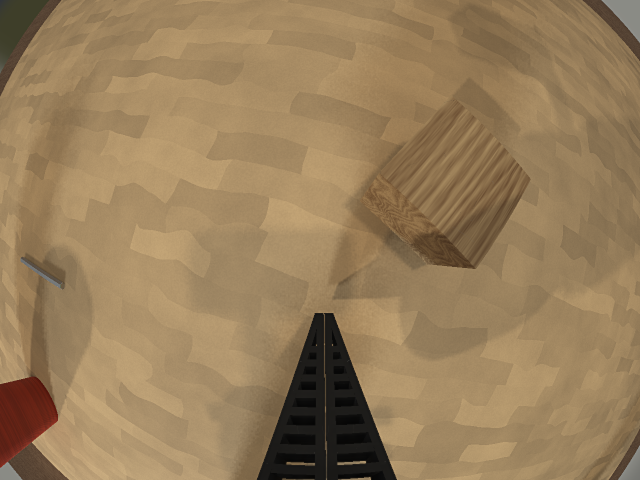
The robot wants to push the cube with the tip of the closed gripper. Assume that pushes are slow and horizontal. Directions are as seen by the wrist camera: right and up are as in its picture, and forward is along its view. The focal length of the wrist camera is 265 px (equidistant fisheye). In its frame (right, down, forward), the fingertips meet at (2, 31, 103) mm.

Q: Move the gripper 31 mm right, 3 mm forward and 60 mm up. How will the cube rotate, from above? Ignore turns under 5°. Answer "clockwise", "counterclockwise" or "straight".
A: clockwise
